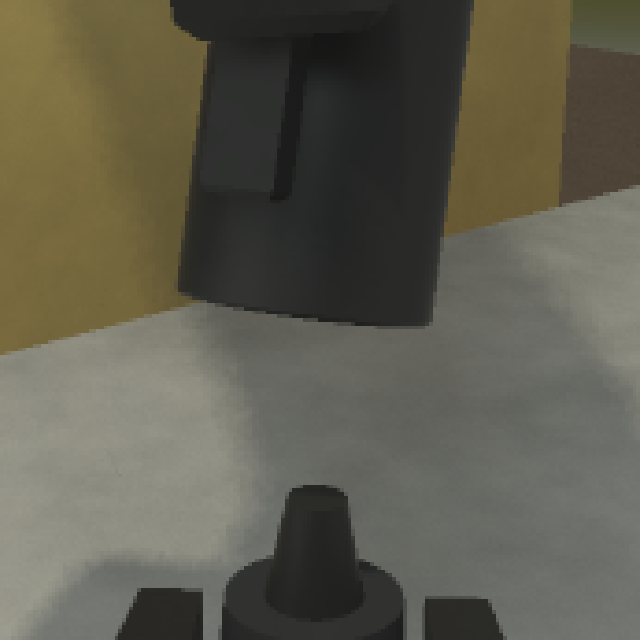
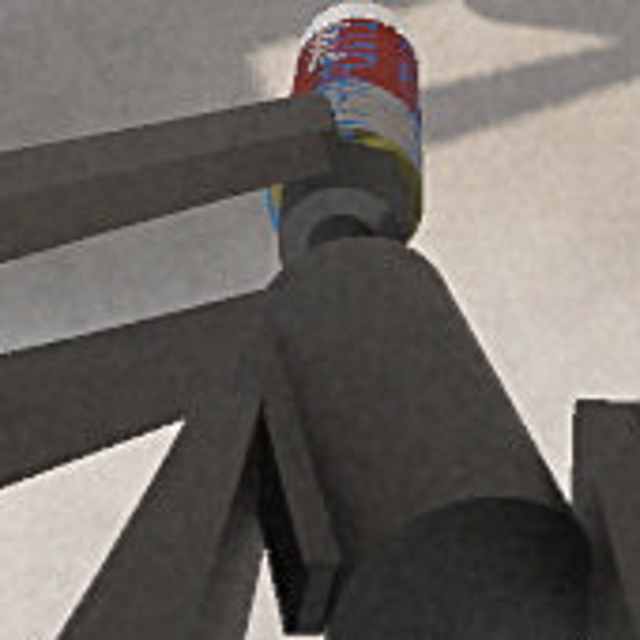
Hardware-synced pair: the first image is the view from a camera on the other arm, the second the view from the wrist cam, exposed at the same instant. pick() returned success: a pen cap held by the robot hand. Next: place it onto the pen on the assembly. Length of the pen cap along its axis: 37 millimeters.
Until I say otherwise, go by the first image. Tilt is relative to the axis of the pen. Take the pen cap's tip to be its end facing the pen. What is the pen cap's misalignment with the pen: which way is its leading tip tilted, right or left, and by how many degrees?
Left, 6 degrees
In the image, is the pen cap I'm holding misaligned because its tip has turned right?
No
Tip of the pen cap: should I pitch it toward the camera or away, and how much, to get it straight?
Away, 13°
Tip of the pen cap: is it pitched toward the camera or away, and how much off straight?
Toward, 13°
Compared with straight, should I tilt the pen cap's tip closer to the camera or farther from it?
Farther from the camera.
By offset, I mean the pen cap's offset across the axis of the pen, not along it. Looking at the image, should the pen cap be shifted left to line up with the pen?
No
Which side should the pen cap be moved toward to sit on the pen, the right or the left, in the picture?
right
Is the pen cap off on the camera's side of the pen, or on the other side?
the other side
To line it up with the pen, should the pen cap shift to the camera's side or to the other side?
the camera's side
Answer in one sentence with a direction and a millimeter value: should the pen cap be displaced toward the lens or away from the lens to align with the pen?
It should be displaced 2.2 mm toward the lens.
